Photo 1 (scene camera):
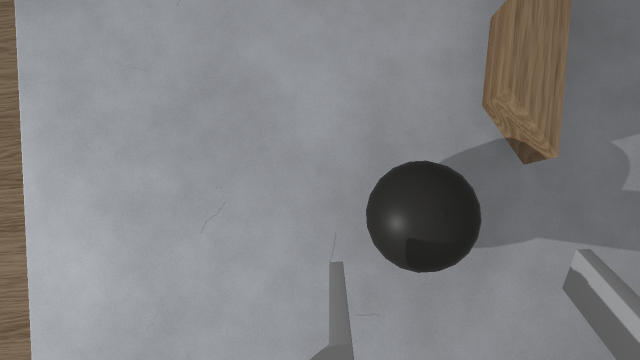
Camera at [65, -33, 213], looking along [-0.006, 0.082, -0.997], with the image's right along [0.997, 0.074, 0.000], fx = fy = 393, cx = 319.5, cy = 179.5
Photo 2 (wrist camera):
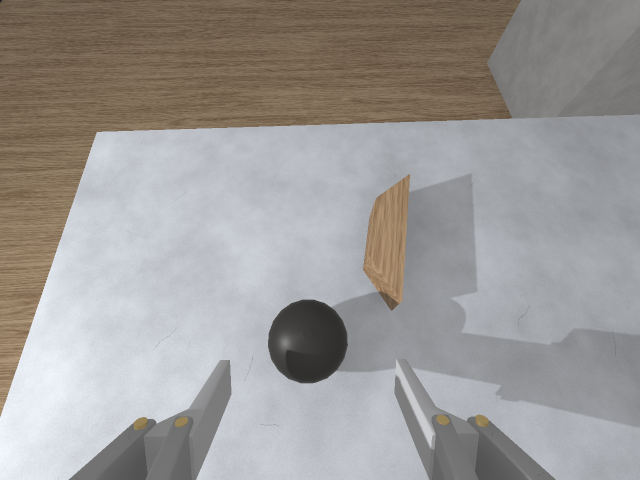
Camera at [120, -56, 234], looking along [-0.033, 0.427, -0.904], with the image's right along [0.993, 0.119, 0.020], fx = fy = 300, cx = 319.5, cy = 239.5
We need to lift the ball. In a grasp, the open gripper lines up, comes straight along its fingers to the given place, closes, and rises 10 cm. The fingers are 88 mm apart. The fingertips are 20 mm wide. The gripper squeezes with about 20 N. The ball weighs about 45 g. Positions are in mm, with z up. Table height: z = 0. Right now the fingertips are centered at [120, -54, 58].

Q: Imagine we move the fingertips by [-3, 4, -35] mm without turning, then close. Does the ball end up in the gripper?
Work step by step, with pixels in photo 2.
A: Open fingertips: [241, 370] and [377, 369]
Their height above the table: 23 mm
Way in: clear.
The fingers overlap it by 17 mm from their tips.
Width at the pads: 46 mm
Once gripped, the pads press on it about 20° from head-on.
Weight: about 45 g
Center of mass: [308, 339]
The pads can hold that.
Answer: Yes
